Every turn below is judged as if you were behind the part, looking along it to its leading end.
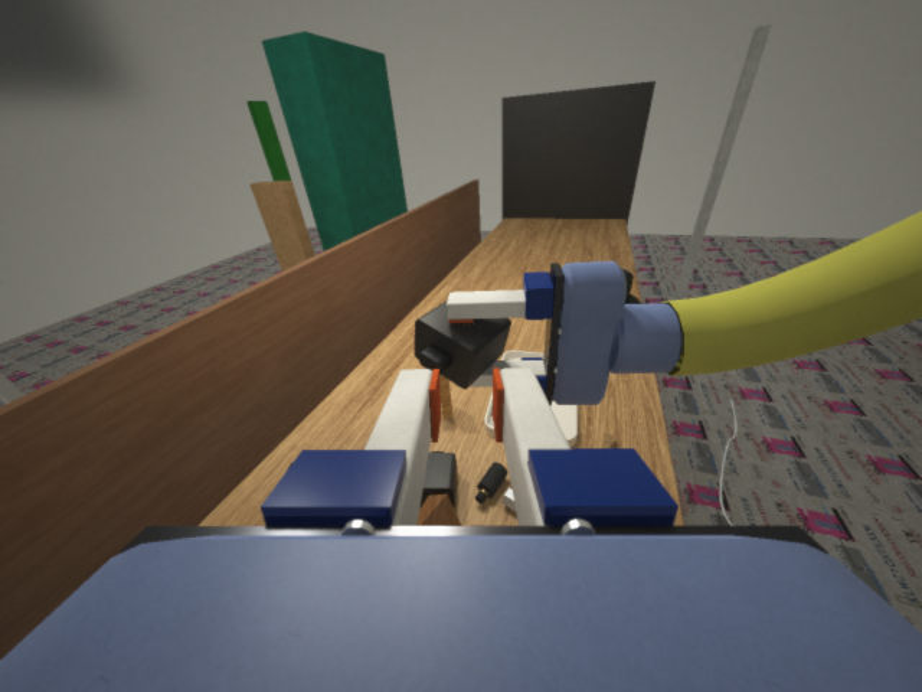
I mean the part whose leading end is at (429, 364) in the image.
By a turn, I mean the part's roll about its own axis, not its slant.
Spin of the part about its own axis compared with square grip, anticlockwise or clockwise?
Anticlockwise
